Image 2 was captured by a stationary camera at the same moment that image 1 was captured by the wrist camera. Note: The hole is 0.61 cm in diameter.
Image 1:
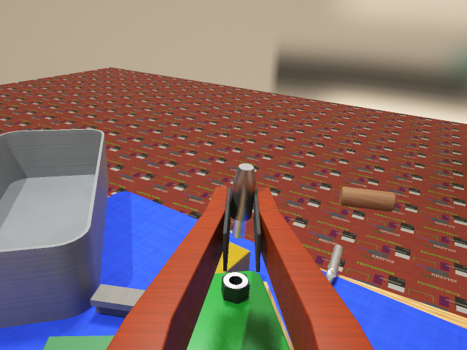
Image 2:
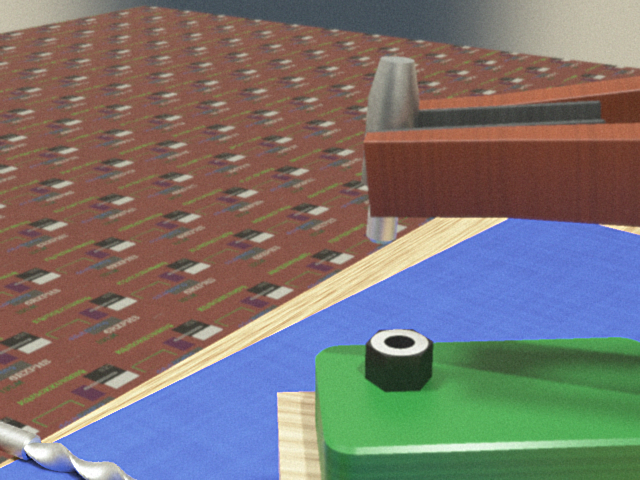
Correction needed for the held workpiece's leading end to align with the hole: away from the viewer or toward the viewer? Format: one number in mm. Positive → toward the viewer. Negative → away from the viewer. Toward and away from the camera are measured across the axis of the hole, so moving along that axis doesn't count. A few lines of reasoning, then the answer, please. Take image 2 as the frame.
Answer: Image 2: tip at (380, 240), hole at (399, 342)
Image 1: tip at (238, 236), hole at (235, 280)
Let g be the gap along the axis, d the offset away from image 2's camera, and s the offset to the right in image 2
s ≈ -3.9 mm
In image 2 it looks 18.6 mm out along the axis: 0.89 g + 0.45 d = 18.6
In image 1 it looks -0.2 mm across the axis (right is positive): 0.99 d + 0.12 s = -0.2
Solving: g = 20.8 mm, d = 0.3 mm
=> 0.3
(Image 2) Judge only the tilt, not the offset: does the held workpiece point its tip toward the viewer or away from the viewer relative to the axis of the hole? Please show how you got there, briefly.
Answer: If it were straight, the held workpiece would be seen about 69° from end-on
It's seen about 70° from end-on
Its back end leans 70 - 69 = 1° away from the viewer, so its tip points toward the viewer
=> Toward
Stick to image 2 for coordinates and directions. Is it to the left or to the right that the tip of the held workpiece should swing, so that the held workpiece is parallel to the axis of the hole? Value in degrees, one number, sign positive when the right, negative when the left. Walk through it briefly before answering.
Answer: Tip at (380, 240)
30 mm back along its center line: (395, 79)
If it were straight, that would be at (383, 80)
The difference has a component of 11.9 px to the right
At about 5.73 px/mm, that's 11.9 / 5.73 = 2.1 mm
Its back end leans asin(2.1 / 30) = 4° that way, so its tip points to the left
=> 4
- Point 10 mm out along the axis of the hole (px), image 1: (236, 262)
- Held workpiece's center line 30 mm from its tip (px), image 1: (245, 174)
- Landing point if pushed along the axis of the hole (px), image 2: (378, 341)
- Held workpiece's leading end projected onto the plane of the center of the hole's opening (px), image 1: (235, 274)
